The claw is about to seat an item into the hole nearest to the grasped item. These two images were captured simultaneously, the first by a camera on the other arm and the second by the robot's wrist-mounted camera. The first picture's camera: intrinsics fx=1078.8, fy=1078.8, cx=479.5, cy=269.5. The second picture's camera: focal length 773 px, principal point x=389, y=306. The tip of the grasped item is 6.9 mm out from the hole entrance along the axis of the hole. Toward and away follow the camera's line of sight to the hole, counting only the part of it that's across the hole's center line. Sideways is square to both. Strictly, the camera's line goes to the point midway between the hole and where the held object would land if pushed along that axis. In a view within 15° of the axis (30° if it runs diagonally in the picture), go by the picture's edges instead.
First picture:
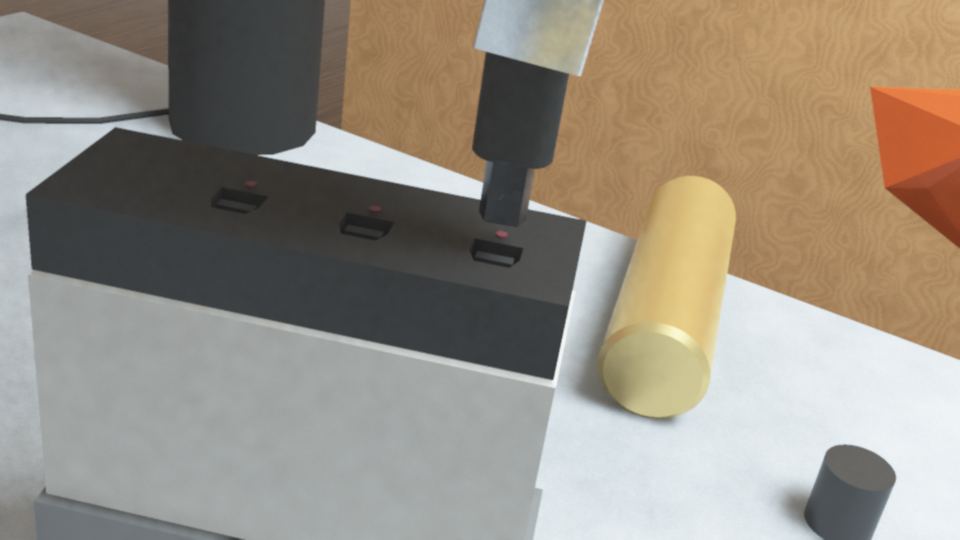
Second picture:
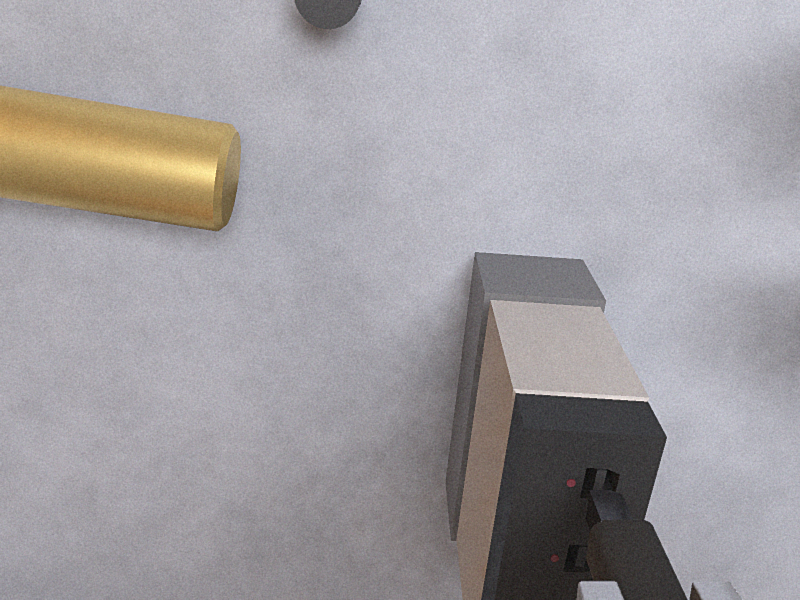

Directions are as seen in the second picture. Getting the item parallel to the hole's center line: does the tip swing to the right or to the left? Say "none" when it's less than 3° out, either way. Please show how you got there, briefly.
Tip at x=603, y=503
20 mm back along its center line: x=630, y=570
If it were straight, that would be at x=628, y=571
The difference has a component of 2.4 px to the right
At about 5.17 px/mm, that's 2.4 / 5.17 = 0.5 mm
Its tail end leans asin(0.5 / 20) = 1° that way, so its tip points to the left
So: none
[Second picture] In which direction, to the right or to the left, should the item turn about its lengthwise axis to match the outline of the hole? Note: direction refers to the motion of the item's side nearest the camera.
Right
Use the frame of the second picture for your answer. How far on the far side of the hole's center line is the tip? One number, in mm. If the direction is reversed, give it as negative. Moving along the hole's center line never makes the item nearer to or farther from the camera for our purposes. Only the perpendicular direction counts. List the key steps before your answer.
The second picture: tip at x=603, y=503, hole at x=600, y=484
The first picture: tip at x=502, y=214, hole at x=495, y=253
Let g be the gap along the axis, d the offset away from the second picture's camera, and s the offset to the right in the second picture
s ≈ -0.8 mm
In the second picture it looks 4.2 mm out along the axis: 0.66 g + 0.75 d = 4.2
In the first picture it looks 6.5 mm out along the axis: 0.88 g - 0.17 d - 0.44 s = 6.5
Solving: g = 6.9 mm, d = -0.5 mm
So: -0.5
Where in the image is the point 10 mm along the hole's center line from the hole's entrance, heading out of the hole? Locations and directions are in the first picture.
x=503, y=200
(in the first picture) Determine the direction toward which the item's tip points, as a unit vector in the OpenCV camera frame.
[-0.14, 0.85, 0.51]
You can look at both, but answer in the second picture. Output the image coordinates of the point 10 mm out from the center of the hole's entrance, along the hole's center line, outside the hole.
x=611, y=513
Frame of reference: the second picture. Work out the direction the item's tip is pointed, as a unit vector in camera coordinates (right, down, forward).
[-0.02, -0.43, 0.90]
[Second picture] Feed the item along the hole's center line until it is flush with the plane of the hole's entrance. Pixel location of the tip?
x=596, y=483
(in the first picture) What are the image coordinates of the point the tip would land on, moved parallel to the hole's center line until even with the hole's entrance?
x=496, y=251
